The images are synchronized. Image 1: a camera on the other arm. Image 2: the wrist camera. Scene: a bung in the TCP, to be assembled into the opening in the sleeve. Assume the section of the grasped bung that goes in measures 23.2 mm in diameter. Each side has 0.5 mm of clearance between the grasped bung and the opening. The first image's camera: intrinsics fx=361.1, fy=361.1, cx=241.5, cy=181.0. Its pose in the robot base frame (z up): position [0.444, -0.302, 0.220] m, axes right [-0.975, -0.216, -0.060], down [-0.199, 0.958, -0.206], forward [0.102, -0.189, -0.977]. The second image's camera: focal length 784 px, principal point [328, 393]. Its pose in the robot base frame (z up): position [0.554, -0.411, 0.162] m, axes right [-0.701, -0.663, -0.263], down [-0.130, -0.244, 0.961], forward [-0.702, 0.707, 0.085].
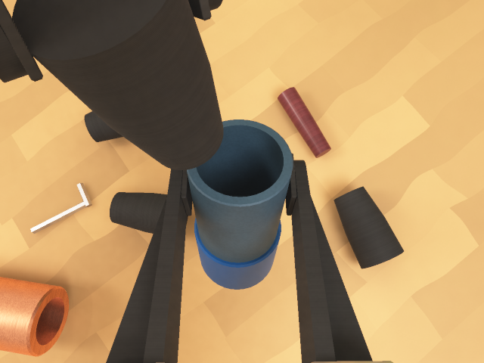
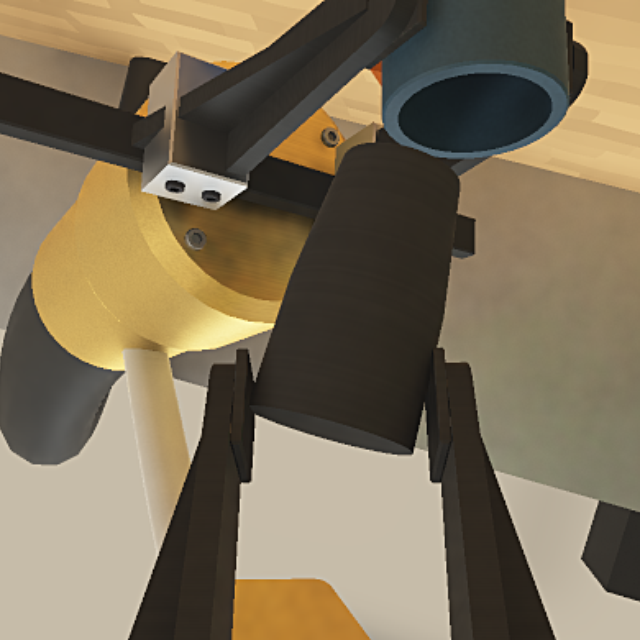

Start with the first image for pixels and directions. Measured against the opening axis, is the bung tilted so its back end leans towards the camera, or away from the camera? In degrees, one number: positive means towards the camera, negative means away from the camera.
8
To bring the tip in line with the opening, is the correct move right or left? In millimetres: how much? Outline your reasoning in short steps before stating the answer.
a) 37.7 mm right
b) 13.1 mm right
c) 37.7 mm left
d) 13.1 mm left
Tip at [186, 135], opening at [239, 158]
Gap along the axis ≈ 12.4 mm
Pushed straight in, it lands at [191, 165]
Its miss has a component of 48.2 px left
Scale that way ≈ 3.69 px/mm
Offset = 48.2 / 3.69 = 13.1 mm
Answer: b
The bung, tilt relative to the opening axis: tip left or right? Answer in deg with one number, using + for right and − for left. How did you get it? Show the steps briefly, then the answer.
Tip at [186, 135]
30 mm back along its center line: [127, 44]
If it were straight, that would be at [167, 22]
The difference has a component of 40.8 px left
At about 6.04 px/mm, that's 40.8 / 6.04 = 6.8 mm
Its back end leans asin(6.8 / 30) = 13° that way, so its tip points right
Answer: 13
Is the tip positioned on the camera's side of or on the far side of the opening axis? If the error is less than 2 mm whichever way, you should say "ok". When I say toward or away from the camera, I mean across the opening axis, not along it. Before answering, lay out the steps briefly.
The first image: tip at [186, 135], opening at [239, 158]
The second image: tip at [401, 174], opening at [473, 116]
Let g be the gap along the axis, d the offset away from the first image's camera, and s the offset to the right in the first image
s ≈ -13.0 mm
In the first image it looks 5.1 mm out along the axis: 0.59 g + 0.8 d + 0.09 s = 5.1
In the second image it looks 7.3 mm out along the axis: 0.87 g - 0.38 d + 0.3 s = 7.3
Solving: g = 12.3 mm, d = -1.3 mm
Answer: ok
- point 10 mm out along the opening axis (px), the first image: [240, 135]
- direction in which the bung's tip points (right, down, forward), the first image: [0.19, 0.39, 0.90]
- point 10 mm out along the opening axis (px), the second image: [475, 175]
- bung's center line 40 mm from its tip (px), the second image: [330, 428]
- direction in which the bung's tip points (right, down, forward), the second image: [0.27, -0.95, 0.15]
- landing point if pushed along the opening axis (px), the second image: [400, 99]
